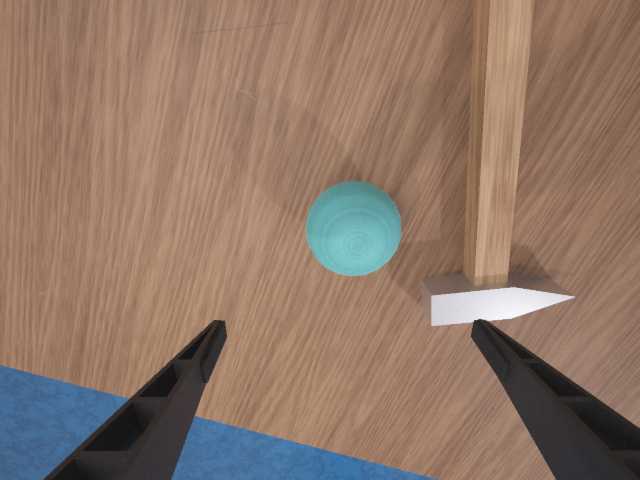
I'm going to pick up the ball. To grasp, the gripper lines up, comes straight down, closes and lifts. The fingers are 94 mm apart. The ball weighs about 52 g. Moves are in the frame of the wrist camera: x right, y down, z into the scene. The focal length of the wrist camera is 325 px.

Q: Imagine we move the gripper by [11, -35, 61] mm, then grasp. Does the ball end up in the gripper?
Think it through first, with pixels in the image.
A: Open fingertips: [275, 238] and [440, 237]
Their height above the table: 33 mm
Way in: clear.
The fingers overlap it by 21 mm from their tips.
Width at the pads: 52 mm
Once gripped, the pads press on it about 10° from head-on.
Weight: about 52 g
Center of mass: [352, 228], 3 mm horizontally from the middle of where it's gripped
The pads can hold that.
Answer: Yes
